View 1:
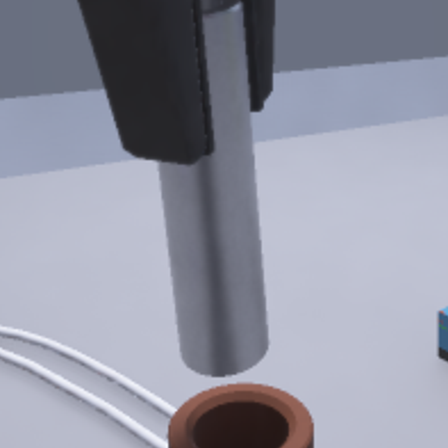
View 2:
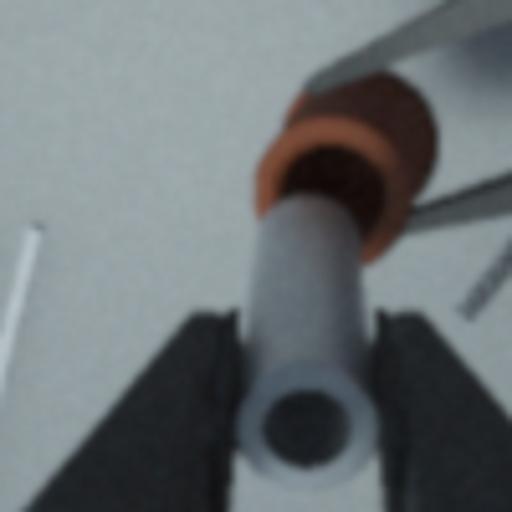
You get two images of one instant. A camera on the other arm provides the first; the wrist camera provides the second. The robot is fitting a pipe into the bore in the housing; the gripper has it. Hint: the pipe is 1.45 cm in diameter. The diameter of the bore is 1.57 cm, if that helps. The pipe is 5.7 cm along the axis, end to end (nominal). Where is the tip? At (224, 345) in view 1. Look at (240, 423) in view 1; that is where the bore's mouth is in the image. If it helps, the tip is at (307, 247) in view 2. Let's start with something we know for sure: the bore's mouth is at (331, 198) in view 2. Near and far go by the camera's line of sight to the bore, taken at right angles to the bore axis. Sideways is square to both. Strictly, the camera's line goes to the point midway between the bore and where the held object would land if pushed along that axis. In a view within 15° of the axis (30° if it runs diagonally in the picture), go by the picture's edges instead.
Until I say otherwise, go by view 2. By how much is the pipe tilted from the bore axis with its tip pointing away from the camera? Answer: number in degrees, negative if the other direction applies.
5
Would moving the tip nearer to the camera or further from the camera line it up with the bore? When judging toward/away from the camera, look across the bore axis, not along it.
Nearer
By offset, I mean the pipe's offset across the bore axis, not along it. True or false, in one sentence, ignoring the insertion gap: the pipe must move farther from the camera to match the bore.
False, it must not move farther from the camera.
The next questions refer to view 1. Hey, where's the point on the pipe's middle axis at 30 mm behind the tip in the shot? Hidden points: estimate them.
(208, 177)
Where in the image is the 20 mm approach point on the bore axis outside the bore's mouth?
(239, 305)
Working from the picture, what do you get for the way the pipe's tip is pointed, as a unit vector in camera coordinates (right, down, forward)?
[0.06, 0.96, 0.28]
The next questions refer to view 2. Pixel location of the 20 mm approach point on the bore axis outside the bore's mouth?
(307, 242)
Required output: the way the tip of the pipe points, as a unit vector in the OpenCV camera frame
[0.00, -0.39, 0.92]
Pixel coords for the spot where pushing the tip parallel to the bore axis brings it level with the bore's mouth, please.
(321, 221)
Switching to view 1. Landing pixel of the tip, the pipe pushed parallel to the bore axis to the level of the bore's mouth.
(225, 412)
